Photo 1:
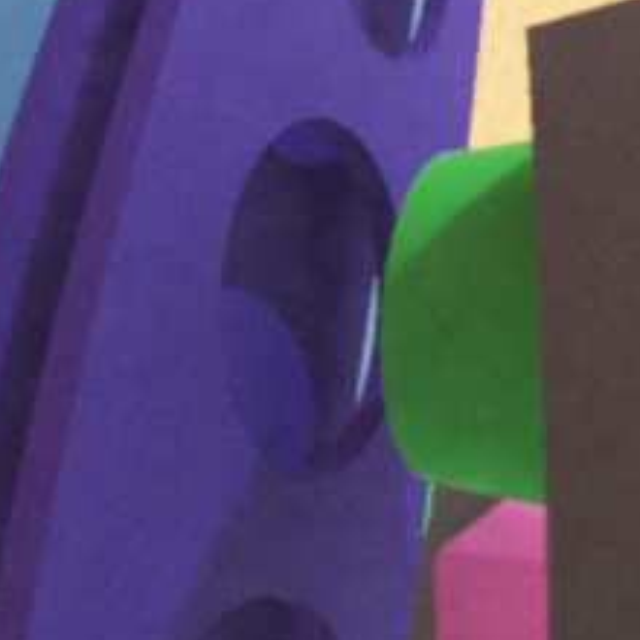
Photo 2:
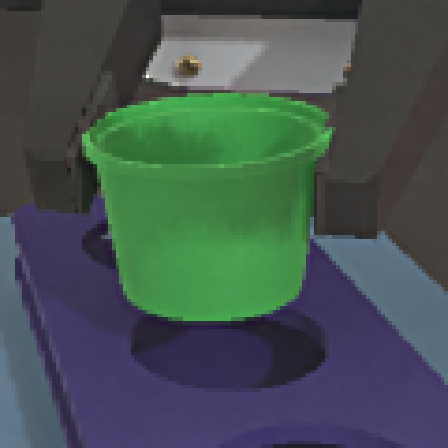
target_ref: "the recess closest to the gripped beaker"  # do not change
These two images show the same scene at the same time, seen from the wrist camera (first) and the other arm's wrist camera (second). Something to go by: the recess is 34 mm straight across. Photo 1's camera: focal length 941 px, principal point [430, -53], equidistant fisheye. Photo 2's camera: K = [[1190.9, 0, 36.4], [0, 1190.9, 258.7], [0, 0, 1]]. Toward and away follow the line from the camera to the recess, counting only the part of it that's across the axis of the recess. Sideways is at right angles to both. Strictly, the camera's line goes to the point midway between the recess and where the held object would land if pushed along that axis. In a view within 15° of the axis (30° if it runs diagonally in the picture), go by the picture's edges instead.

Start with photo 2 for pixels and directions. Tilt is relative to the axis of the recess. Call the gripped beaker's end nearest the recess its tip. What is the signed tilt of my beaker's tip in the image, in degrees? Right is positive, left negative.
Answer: 2°
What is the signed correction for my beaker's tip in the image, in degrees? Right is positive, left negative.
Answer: -2°
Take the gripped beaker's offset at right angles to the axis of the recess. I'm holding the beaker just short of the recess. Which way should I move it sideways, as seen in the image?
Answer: Right.
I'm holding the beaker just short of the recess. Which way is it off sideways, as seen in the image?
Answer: Left.
